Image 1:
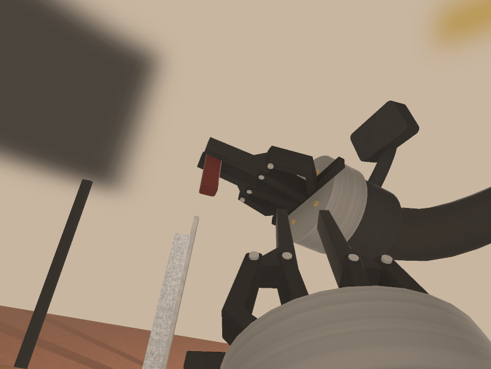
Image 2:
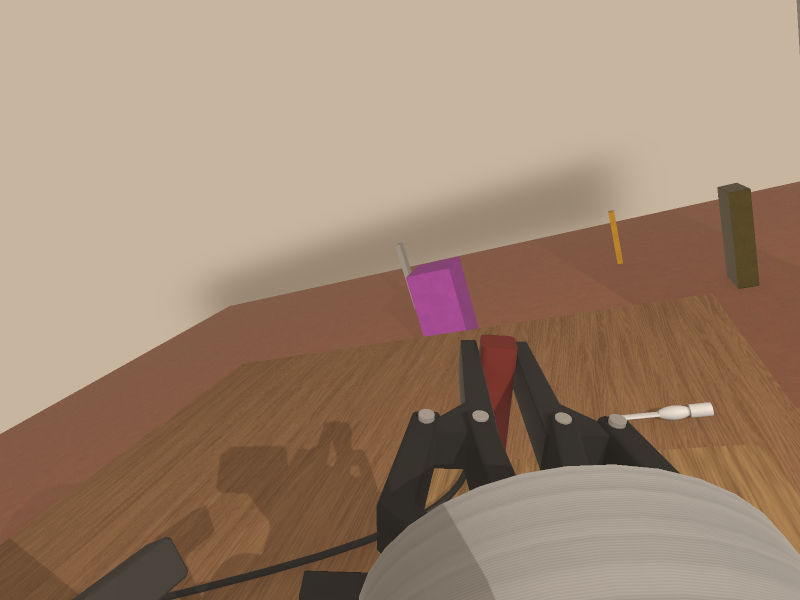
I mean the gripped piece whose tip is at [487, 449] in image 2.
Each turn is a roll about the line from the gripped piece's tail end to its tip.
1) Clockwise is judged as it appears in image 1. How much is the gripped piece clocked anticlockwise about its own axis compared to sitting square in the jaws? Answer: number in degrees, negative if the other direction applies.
5
